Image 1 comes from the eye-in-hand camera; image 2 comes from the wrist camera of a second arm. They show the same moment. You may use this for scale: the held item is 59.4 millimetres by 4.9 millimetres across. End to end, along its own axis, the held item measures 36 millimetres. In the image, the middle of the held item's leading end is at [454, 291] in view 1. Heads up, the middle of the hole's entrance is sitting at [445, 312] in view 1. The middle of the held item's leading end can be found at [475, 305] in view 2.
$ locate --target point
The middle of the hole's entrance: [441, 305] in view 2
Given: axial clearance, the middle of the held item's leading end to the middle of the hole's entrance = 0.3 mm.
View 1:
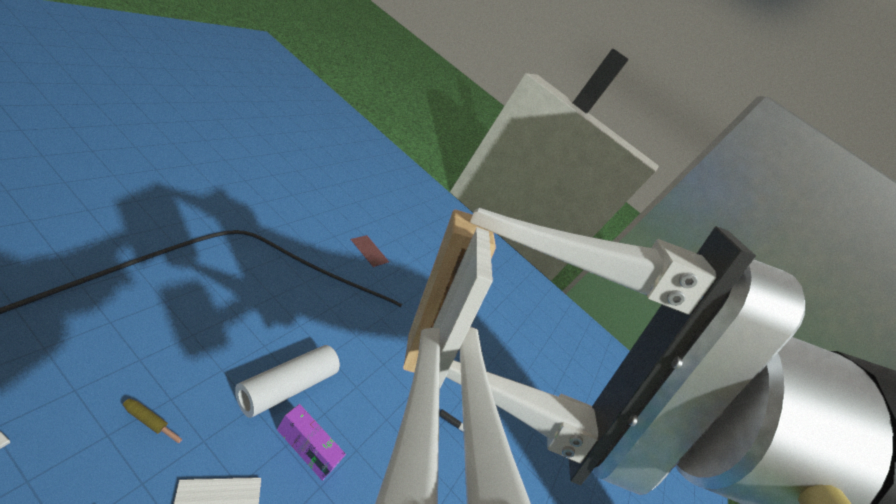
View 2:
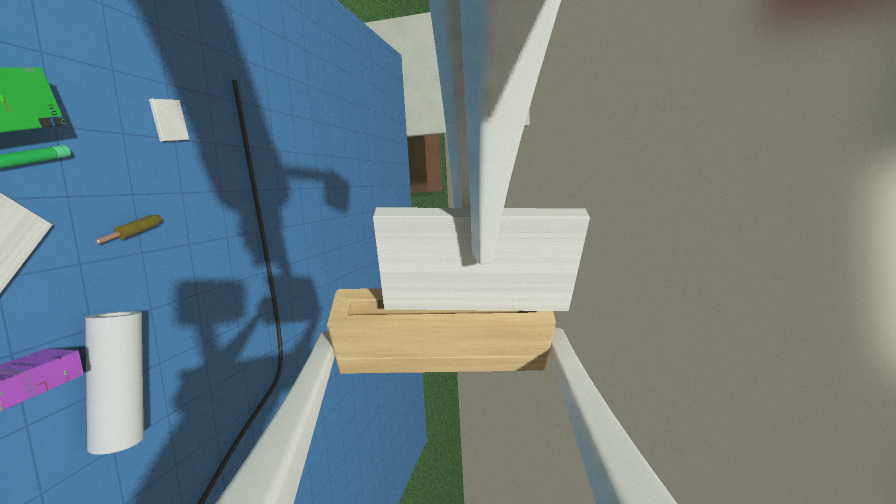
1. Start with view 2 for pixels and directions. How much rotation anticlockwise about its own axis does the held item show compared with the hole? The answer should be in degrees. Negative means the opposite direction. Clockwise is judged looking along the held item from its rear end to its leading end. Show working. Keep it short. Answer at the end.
Across its leading end, its midline runs from [385, 304] to [566, 306]
Matched to the hole, that would run from [385, 306] to [566, 304]
So it's rolled about 2° clockwise
Final answer: -2
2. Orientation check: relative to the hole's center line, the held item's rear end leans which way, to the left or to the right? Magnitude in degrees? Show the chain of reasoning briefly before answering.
Leading end at [475, 305]
10 mm back along its center line: [476, 282]
If it were straight, that would be at [476, 282]
The difference has a component of 0.1 px to the left
At about 3.19 px/mm, that's 0.1 / 3.19 = 0.0 mm
Its rear end leans asin(0.0 / 10) = 0° that way
Final answer: 0 deg
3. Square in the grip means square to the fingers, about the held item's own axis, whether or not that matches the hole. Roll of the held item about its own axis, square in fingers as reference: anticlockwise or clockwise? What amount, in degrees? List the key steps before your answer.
Across its leading end, its midline runs from [385, 304] to [566, 306]
Square in the fingers, that would run from [387, 328] to [554, 285]
So it's rolled about 21° clockwise
Final answer: 21 deg clockwise
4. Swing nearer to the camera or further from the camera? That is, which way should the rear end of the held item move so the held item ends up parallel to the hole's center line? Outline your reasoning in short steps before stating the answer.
If it were straight, the held item would be seen about 45° from end-on
It's seen about 47° from end-on
Its rear end leans 47 - 45 = 2° further from the camera, so its leading end points nearer to the camera
Final answer: Nearer
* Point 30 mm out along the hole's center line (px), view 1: [443, 363]
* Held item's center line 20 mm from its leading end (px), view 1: [452, 322]
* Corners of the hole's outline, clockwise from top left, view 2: [349, 300], [532, 297], [536, 312], [346, 314]
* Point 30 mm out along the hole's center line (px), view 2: [440, 231]
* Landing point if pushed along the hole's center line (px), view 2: [475, 306]
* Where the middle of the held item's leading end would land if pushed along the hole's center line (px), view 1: [454, 291]
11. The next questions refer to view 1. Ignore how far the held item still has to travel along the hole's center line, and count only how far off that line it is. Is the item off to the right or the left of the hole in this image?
The right
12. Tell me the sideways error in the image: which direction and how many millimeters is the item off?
Right, 3.5 mm
